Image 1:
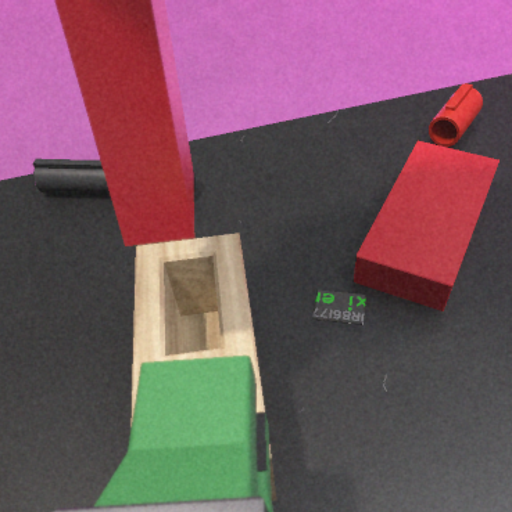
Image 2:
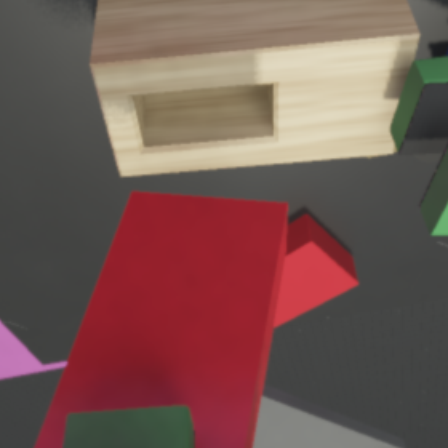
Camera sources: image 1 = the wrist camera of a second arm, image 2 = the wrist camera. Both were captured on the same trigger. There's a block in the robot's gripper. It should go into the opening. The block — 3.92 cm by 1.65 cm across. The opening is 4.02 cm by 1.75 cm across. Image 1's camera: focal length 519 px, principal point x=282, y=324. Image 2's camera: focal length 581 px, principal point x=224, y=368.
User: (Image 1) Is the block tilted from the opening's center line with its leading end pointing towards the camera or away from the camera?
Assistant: Towards
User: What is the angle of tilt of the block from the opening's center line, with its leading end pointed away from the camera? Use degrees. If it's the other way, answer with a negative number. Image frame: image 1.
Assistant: -12
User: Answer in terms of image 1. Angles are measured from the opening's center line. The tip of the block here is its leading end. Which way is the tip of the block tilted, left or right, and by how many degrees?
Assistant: Left, 3 degrees
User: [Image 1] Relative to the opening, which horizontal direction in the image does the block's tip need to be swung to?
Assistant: Right
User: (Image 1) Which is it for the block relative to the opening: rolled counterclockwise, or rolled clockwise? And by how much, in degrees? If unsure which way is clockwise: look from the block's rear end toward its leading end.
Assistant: 0 degrees
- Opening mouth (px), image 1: x=189, y=299
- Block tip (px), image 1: x=163, y=205
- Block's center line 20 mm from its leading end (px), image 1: x=147, y=130
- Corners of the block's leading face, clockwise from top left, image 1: x=138, y=177, x=191, y=171, x=193, y=239, x=127, y=246
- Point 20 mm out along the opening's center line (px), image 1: x=178, y=258
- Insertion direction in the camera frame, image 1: [0.03, 0.59, 0.81]
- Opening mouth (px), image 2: x=205, y=119
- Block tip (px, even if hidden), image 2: x=211, y=220
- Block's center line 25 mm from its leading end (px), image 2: x=191, y=295
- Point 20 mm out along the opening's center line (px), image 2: x=207, y=165
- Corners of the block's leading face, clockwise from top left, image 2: x=134, y=191, x=286, y=202, x=284, y=248, x=145, y=236
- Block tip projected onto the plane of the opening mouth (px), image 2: x=206, y=119
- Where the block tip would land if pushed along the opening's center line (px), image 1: x=189, y=300
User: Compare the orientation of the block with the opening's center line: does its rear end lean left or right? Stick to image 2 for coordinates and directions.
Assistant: Left
